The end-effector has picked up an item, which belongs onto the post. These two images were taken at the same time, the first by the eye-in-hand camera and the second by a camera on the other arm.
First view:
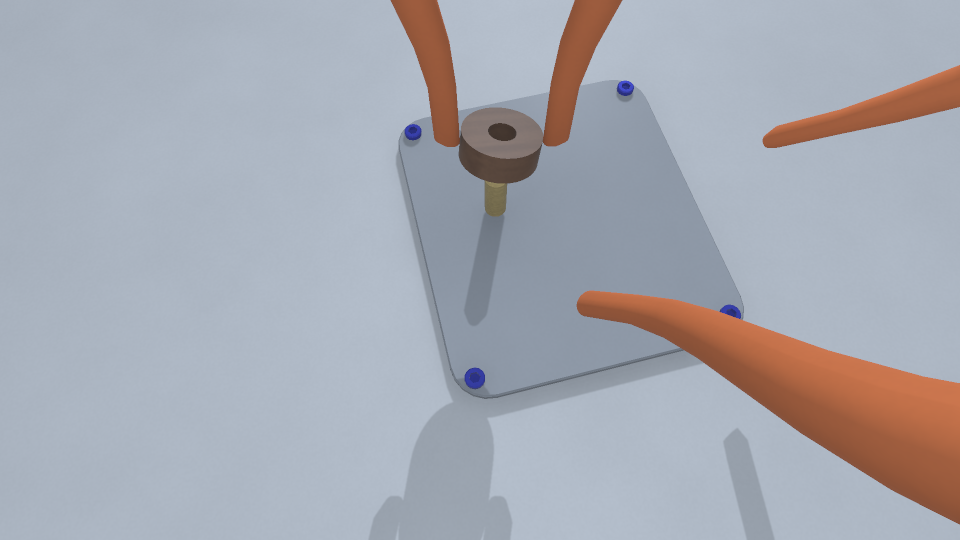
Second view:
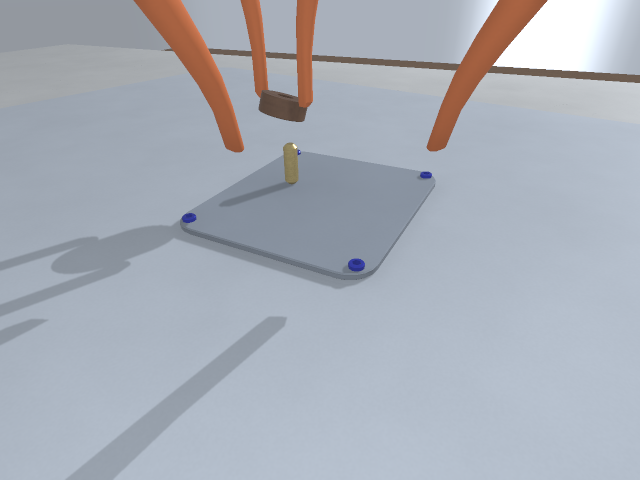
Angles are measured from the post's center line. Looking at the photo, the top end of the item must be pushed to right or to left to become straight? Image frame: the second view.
left
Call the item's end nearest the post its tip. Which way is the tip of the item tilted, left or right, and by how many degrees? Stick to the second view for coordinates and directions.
Left, 15 degrees
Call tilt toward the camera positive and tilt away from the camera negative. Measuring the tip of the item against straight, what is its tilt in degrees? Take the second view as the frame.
+6°
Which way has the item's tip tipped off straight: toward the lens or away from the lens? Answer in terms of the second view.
Toward the lens, by 6°.
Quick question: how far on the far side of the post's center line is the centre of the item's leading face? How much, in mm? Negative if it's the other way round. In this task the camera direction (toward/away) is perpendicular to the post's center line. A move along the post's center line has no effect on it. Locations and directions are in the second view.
-3
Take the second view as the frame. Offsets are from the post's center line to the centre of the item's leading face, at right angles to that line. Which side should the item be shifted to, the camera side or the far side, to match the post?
The far side, 3 mm.
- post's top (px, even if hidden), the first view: (496, 174)
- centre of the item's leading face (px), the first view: (498, 157)
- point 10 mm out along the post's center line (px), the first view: (496, 151)
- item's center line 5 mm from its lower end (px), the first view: (500, 140)
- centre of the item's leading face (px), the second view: (281, 115)
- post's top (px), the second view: (289, 143)
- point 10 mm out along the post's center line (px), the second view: (288, 120)
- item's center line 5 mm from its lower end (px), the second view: (284, 102)
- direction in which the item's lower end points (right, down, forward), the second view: [-0.24, 0.88, 0.41]
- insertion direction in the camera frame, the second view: [0.01, 0.85, 0.53]
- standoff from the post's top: 13 mm
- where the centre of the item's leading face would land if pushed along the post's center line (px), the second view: (283, 146)
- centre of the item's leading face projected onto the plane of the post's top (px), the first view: (497, 187)
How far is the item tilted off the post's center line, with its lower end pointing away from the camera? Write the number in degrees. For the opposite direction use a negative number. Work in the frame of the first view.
-15
